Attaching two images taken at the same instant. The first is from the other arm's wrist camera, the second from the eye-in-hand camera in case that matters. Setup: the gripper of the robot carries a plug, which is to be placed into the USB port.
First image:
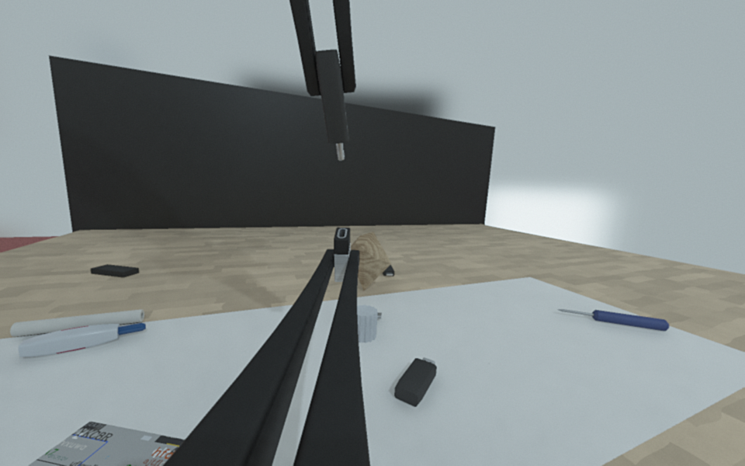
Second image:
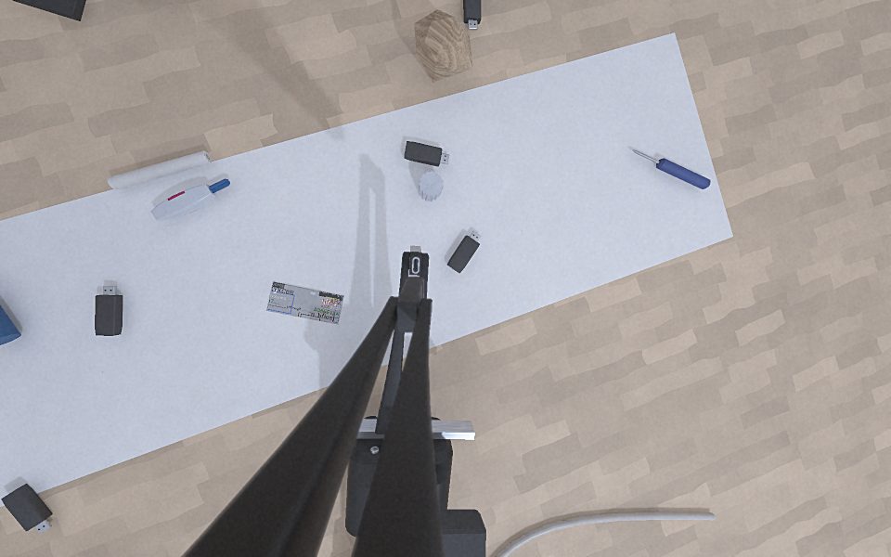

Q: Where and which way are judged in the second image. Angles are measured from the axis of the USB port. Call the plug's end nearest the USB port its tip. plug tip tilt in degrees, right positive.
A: 7

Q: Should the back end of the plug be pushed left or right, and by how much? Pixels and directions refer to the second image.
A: Right, 7°
